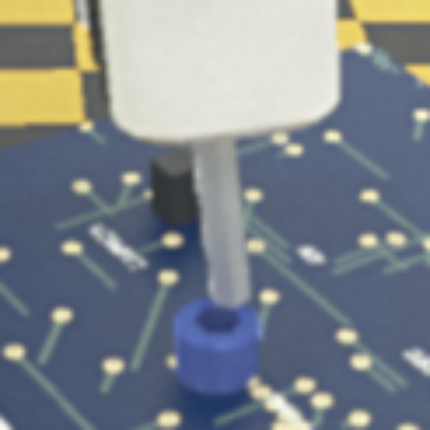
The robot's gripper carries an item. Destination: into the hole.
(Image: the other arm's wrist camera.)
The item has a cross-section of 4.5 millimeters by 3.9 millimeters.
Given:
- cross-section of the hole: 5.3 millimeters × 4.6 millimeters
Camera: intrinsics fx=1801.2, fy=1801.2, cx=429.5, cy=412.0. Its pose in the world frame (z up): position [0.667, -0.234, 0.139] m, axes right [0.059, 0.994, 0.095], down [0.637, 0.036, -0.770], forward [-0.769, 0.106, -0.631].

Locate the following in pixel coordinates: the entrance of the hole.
(217, 320)

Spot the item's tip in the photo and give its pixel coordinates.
(231, 296)

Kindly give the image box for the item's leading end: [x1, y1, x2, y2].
[211, 284, 250, 309]

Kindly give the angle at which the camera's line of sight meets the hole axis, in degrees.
53

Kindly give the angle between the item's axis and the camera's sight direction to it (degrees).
50

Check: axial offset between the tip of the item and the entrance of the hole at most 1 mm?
yes

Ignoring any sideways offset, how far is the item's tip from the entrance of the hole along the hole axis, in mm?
1 mm

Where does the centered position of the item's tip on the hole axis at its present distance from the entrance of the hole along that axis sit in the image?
(217, 313)

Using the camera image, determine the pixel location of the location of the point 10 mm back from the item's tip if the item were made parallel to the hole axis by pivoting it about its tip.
(233, 218)

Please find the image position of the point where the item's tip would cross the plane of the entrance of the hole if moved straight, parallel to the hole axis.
(230, 303)

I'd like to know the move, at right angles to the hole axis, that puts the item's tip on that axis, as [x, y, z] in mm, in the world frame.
[3.1, -1.3, 0.0]

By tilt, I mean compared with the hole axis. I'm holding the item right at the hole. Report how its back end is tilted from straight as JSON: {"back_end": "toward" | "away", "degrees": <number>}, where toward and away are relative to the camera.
{"back_end": "toward", "degrees": 4}

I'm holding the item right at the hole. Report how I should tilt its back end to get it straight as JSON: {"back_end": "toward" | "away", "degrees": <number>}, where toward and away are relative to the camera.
{"back_end": "away", "degrees": 4}

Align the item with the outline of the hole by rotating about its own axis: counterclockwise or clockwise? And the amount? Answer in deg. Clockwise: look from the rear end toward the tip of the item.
Hard to tell from this view: somewhere between 13 degrees counterclockwise and 45 degrees counterclockwise. I'd look again from closer, or from another side.

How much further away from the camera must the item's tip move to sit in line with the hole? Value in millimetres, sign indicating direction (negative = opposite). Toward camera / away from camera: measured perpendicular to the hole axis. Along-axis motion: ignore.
-3

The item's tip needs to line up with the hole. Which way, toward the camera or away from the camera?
toward

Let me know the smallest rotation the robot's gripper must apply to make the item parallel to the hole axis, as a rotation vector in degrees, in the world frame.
[-6, -4, 0]

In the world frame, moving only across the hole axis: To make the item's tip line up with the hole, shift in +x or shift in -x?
+x

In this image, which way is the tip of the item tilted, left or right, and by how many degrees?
Right, 6 degrees

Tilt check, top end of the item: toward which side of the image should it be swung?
Right
